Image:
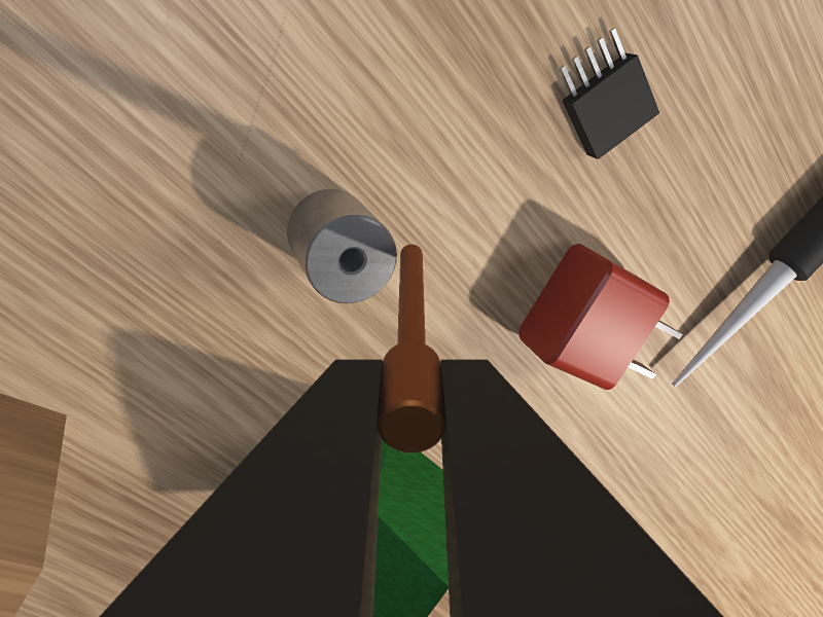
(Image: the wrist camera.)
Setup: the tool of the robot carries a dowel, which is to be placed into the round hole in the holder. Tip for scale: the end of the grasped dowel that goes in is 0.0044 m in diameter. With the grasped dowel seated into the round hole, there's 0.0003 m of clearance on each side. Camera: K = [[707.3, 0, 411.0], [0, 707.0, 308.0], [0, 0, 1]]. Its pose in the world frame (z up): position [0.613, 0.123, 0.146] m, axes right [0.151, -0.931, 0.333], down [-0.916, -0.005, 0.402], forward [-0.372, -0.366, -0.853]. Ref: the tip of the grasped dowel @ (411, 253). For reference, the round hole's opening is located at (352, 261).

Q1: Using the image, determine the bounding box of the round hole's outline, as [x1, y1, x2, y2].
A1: [340, 249, 364, 272]

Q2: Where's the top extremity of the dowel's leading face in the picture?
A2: (411, 245)

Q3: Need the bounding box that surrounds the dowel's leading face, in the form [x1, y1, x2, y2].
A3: [402, 245, 420, 261]

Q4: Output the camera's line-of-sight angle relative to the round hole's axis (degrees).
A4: 26

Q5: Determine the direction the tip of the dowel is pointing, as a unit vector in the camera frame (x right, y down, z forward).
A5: [0.00, -0.48, 0.88]

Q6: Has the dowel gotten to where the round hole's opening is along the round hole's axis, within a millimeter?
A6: Yes

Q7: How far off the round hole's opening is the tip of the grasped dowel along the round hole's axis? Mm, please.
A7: 0.8 mm

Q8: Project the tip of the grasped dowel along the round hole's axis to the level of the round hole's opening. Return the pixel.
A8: (410, 252)

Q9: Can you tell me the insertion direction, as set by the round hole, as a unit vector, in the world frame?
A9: [0.00, 0.00, -1.00]

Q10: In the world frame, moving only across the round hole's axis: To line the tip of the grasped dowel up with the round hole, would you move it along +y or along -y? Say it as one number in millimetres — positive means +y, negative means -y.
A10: 11.8

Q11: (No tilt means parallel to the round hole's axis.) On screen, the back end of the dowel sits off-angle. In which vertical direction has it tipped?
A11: Down

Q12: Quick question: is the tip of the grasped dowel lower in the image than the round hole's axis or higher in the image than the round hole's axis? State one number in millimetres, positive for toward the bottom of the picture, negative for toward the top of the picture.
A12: -0.3

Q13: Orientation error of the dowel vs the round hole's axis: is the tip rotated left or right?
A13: Right

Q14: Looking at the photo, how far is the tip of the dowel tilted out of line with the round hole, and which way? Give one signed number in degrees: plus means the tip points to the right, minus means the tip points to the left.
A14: 19°
